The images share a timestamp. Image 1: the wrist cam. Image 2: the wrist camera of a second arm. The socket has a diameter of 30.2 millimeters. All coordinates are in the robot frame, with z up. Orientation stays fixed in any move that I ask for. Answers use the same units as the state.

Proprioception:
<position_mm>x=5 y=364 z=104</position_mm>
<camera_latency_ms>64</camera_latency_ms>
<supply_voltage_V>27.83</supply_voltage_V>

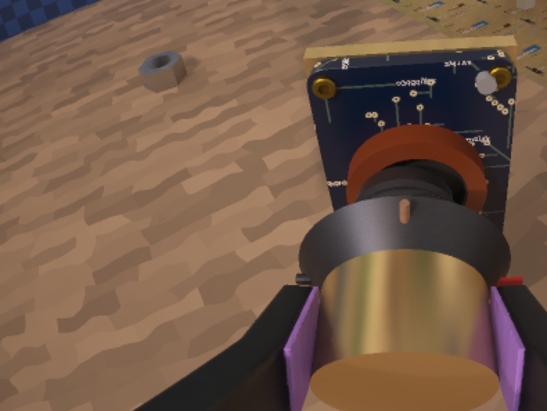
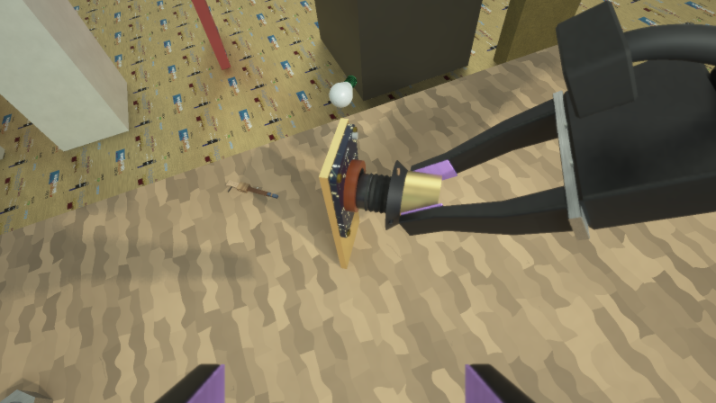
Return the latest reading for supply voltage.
27.83 V
